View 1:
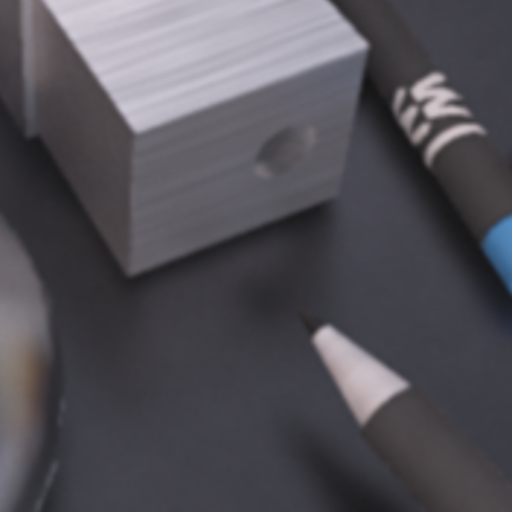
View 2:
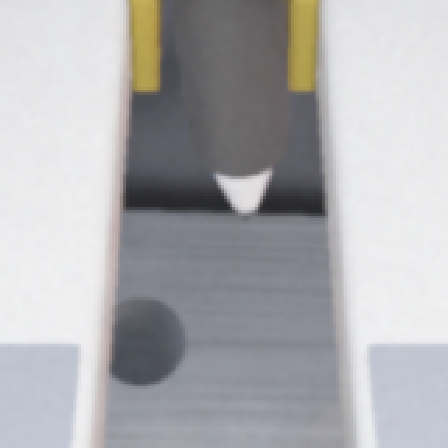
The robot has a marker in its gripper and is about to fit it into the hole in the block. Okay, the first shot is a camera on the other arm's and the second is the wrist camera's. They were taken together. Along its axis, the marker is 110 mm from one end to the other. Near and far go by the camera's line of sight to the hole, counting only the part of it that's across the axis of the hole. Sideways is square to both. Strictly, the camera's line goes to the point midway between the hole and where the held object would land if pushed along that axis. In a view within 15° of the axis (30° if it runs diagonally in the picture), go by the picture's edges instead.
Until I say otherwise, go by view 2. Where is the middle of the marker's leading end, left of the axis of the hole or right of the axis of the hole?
right

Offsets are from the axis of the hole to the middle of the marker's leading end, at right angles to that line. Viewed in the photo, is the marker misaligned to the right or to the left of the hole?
Right

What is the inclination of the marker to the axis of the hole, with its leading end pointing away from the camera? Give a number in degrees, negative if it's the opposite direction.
1

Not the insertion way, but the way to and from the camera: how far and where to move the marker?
6.6 mm closer to the camera

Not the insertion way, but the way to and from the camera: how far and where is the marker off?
6.6 mm too far from the camera

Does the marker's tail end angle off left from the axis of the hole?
yes

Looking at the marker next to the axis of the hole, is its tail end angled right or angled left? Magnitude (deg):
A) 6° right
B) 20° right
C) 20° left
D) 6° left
D

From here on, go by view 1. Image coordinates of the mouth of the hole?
(285, 151)

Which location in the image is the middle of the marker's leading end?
(300, 310)

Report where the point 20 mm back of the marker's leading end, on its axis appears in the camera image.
(386, 406)

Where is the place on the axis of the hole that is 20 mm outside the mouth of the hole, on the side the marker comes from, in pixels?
(352, 236)

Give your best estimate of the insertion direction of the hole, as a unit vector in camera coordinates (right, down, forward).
[-0.40, -0.63, 0.67]

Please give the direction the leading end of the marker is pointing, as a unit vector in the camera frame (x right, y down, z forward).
[-0.50, -0.59, 0.64]

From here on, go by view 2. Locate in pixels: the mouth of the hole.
(141, 341)

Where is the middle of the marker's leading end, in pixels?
(246, 218)

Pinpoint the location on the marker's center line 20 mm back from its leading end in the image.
(240, 138)

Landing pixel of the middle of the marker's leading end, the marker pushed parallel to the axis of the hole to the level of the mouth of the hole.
(233, 303)

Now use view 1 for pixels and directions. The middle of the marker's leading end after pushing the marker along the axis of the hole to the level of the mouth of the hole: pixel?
(218, 196)

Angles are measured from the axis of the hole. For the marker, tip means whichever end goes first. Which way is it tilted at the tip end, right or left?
left

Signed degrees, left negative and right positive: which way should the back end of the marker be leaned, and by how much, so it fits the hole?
-6°
